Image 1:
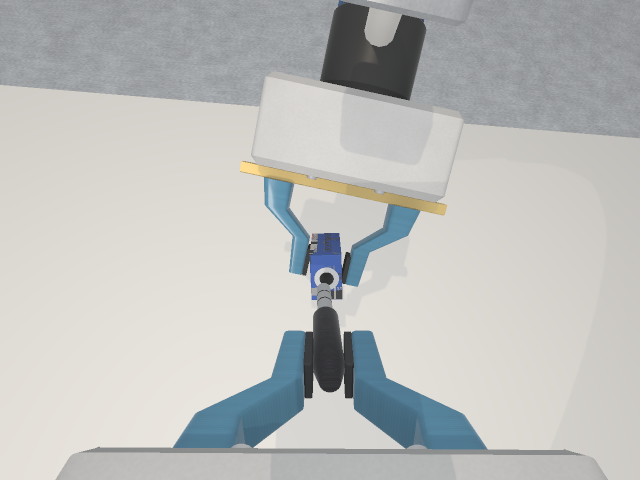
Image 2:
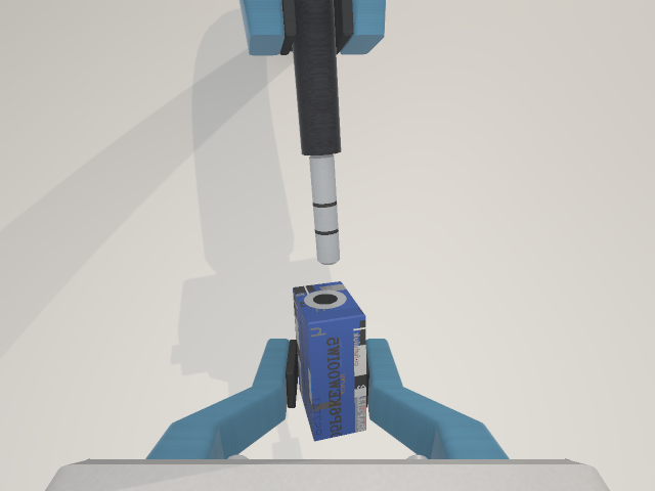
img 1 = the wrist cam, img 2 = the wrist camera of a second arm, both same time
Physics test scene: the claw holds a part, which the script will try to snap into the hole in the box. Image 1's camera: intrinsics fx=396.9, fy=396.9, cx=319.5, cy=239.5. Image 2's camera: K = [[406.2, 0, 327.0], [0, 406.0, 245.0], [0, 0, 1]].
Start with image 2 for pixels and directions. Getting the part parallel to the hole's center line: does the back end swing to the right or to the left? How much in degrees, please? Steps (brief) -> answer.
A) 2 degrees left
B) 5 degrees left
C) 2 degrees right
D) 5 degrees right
Tip at (328, 261)
50 mm back along its center line: (315, 66)
If it were straight, that would be at (321, 66)
The difference has a component of 6.3 px to the left
At about 4.2 px/mm, that's 6.3 / 4.2 = 1.5 mm
Its back end leans asin(1.5 / 50) = 2° that way, so its tip points to the right
Answer: C
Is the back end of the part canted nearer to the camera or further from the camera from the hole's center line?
nearer
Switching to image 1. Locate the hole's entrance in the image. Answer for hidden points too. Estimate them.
(326, 278)
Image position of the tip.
(323, 288)
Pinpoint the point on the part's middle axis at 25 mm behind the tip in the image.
(325, 312)
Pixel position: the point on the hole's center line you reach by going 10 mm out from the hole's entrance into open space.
(326, 287)
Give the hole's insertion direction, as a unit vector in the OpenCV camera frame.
[0.02, -0.30, 0.95]
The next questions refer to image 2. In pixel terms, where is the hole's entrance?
(325, 299)
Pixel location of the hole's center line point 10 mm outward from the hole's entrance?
(323, 266)
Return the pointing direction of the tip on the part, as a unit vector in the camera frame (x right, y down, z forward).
[0.06, 0.94, 0.35]
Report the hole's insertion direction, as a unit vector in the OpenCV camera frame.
[0.03, 0.95, 0.31]
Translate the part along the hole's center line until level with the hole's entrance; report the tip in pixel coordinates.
(330, 298)
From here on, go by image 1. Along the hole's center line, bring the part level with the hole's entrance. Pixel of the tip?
(323, 278)
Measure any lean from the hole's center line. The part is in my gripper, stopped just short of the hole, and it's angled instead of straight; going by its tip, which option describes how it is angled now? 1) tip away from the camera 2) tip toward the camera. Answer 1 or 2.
1
